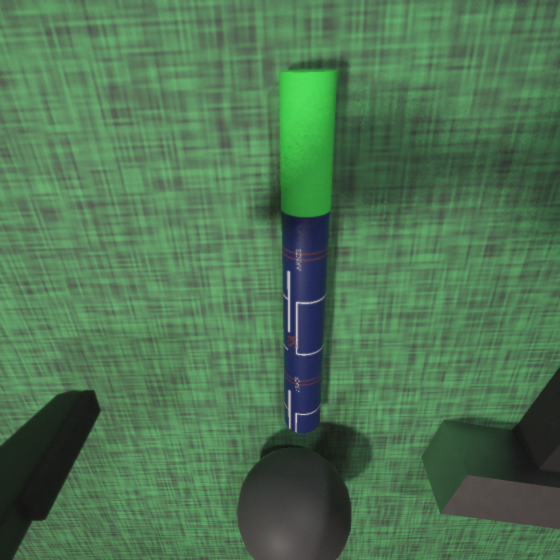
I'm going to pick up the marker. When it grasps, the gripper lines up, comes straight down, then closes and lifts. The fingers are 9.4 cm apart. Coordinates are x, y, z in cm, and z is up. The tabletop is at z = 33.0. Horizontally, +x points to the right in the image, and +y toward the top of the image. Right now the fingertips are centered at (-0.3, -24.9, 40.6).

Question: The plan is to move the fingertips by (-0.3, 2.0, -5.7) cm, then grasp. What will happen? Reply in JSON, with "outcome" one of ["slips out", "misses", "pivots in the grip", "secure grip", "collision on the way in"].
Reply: {"outcome": "misses"}
